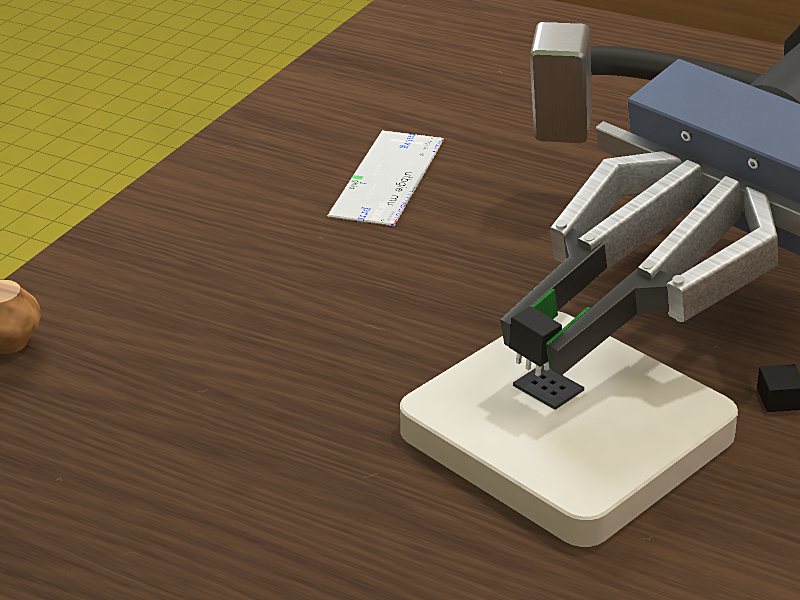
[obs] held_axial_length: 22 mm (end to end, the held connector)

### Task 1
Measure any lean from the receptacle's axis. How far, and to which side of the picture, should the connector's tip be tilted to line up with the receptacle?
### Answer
3° to the right
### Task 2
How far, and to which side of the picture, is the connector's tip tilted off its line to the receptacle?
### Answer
3° to the left
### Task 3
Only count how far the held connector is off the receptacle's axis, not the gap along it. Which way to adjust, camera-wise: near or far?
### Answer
Far.
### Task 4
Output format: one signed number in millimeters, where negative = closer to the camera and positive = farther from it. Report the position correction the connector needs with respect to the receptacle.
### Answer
8.6
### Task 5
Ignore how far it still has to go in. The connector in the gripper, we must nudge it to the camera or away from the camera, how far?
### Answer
Away from the camera, 8.6 mm.
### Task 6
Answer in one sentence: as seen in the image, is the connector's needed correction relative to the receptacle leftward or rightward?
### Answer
Its needed correction is rightward.
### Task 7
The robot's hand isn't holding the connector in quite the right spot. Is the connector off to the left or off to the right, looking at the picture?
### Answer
It's off to the left.
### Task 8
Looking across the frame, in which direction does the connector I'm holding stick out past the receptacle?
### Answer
To the left.
